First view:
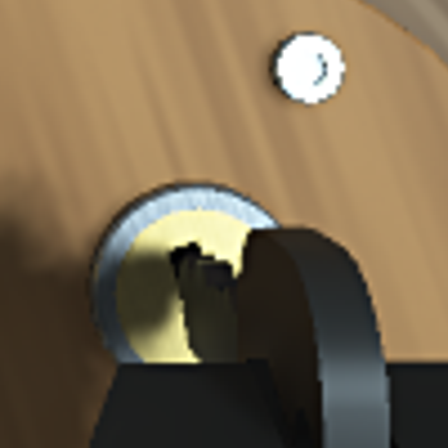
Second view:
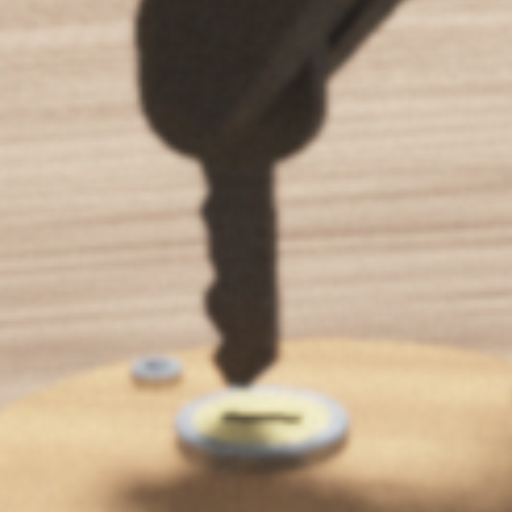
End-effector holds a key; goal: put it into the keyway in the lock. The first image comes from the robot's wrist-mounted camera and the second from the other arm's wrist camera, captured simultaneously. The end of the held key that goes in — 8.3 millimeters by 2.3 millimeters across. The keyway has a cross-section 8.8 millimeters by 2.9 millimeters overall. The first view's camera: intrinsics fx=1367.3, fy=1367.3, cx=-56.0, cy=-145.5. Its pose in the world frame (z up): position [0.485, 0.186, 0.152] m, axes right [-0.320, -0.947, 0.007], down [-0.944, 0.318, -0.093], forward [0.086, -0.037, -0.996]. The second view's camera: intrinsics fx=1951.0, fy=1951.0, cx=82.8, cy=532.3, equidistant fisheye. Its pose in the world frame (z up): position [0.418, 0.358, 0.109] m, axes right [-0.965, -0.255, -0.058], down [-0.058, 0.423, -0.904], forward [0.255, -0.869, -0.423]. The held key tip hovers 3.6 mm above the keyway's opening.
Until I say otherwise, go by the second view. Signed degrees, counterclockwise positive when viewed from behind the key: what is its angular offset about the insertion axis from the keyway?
-18.4
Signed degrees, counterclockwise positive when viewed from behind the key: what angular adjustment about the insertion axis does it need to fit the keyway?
+18.4
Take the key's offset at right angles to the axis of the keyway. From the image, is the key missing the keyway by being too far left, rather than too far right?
Yes
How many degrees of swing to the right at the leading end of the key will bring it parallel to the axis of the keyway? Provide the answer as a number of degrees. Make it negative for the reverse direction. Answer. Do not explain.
0.0
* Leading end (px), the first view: [194, 284]
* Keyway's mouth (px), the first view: [199, 295]
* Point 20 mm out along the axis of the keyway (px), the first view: [255, 360]
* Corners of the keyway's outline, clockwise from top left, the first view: [166, 250], [198, 239], [233, 340], [201, 352]
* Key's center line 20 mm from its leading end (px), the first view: [250, 349]
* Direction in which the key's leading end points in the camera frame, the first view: [-0.01, 0.09, 1.00]
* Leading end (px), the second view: [241, 386]
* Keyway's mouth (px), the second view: [261, 417]
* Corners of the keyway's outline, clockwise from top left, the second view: [222, 410], [305, 414], [301, 424], [217, 420]
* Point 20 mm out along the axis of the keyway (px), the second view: [256, 232]
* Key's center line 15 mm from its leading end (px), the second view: [236, 246]
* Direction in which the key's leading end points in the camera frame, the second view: [0.06, 0.90, 0.42]
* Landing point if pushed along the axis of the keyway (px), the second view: [242, 418]
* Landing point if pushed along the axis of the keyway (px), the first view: [185, 275]
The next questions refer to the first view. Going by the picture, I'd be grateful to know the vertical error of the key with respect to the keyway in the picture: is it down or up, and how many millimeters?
Up, 2 mm
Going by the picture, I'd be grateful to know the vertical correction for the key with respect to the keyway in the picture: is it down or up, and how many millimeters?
Down, 2 mm
